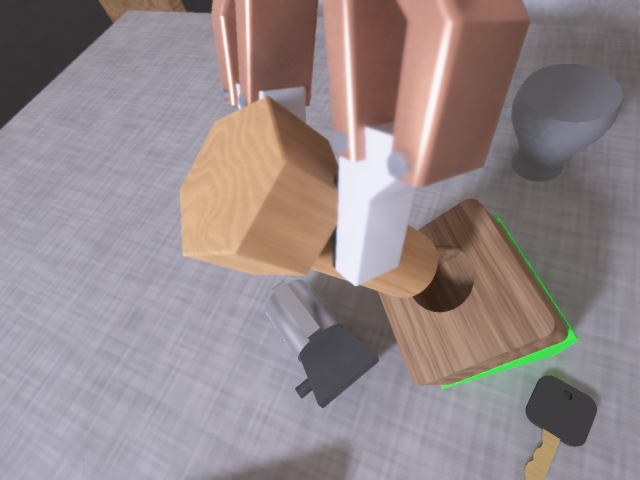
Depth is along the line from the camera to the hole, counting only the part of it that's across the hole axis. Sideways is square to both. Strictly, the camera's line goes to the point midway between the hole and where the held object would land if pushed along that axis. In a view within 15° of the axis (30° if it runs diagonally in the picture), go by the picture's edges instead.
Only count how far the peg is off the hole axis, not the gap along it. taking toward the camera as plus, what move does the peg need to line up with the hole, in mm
+2.2 mm
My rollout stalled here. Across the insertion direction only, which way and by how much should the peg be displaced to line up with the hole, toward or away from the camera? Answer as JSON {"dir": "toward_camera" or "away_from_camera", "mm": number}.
{"dir": "toward_camera", "mm": 2.2}
